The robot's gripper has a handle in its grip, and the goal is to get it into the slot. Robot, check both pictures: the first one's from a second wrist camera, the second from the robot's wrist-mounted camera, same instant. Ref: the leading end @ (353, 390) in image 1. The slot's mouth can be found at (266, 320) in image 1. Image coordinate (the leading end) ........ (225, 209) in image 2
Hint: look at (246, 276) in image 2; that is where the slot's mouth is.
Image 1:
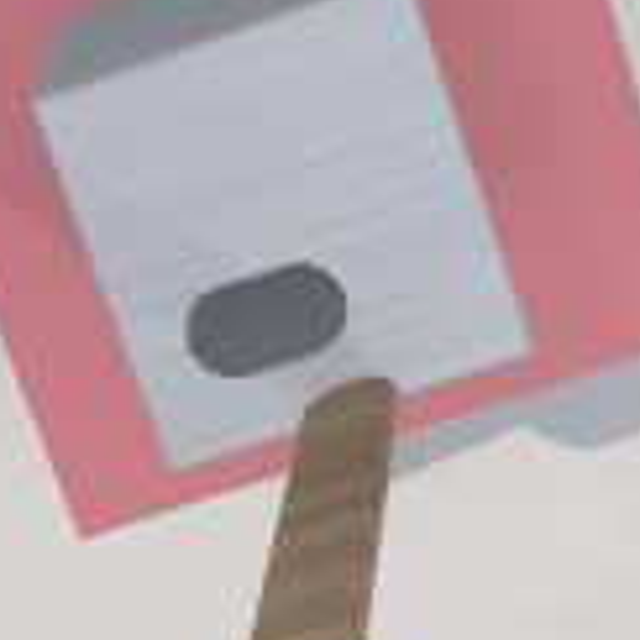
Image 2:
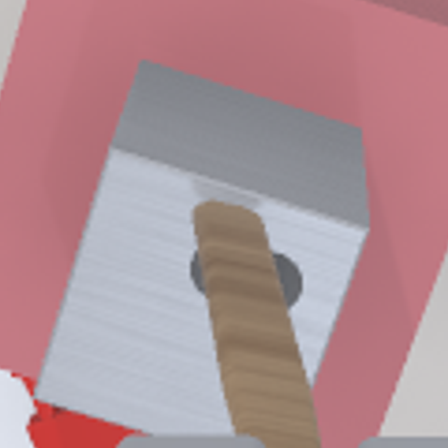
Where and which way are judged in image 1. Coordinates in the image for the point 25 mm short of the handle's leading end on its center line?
(334, 493)
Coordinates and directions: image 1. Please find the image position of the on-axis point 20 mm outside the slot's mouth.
(267, 383)
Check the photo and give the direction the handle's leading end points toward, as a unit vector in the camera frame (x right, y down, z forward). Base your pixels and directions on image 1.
[0.13, -0.35, 0.93]
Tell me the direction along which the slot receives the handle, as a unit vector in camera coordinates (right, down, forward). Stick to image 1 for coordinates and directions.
[0.03, -0.29, 0.96]
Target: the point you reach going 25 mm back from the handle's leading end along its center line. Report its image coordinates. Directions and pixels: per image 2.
(240, 276)
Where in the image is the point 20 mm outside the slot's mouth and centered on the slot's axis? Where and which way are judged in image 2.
(241, 331)
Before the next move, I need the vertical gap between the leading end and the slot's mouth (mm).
1.6
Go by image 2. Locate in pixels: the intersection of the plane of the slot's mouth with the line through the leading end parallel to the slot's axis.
(226, 206)
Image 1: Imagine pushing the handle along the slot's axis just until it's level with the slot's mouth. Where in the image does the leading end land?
(353, 385)
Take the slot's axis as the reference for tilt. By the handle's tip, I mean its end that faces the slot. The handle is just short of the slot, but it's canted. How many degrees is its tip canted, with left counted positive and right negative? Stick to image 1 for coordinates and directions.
-6°
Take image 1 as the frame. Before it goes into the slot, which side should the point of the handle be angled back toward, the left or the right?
It should be angled back toward the left.
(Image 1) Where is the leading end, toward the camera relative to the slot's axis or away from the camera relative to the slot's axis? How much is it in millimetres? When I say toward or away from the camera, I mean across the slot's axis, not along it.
7.2 mm away
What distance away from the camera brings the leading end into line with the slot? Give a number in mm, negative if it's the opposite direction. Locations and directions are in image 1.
-7.2
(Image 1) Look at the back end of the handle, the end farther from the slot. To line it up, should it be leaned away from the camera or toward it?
Toward it
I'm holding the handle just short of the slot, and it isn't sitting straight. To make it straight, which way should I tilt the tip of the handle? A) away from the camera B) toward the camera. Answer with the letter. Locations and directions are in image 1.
A
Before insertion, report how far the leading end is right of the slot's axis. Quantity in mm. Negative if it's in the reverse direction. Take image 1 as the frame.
8.0
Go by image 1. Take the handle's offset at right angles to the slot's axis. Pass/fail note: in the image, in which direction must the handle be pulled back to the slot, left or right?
Left
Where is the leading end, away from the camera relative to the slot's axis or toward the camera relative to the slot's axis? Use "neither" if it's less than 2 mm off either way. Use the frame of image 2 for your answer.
toward
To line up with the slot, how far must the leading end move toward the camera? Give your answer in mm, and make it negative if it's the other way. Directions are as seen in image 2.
-10.0
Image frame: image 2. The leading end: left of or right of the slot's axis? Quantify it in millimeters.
4.0 mm left
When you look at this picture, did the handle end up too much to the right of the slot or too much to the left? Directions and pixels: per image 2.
left
